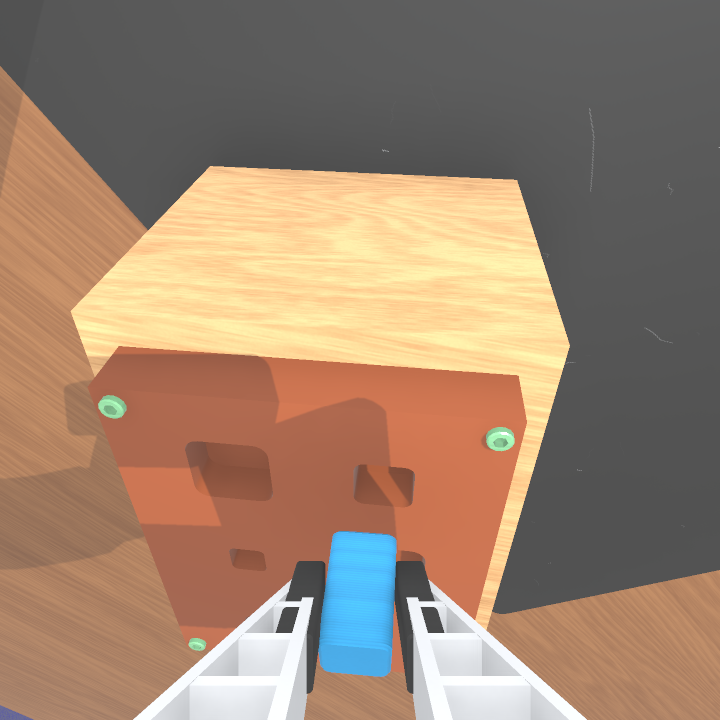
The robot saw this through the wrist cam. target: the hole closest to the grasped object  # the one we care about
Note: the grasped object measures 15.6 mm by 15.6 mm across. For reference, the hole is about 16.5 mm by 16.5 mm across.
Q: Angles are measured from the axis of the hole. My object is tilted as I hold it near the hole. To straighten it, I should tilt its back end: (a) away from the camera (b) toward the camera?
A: b

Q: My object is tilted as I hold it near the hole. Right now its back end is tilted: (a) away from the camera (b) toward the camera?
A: a

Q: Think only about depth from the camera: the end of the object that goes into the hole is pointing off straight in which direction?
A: Toward the camera

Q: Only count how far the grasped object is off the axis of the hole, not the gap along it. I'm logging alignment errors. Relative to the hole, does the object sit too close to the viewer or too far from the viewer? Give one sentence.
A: It sits too far from the viewer.

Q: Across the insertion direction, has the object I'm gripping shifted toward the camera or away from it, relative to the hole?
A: It has shifted away from the camera.

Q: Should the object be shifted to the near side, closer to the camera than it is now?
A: Yes

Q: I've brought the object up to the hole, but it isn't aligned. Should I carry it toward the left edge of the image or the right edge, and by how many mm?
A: The right edge, 3 mm
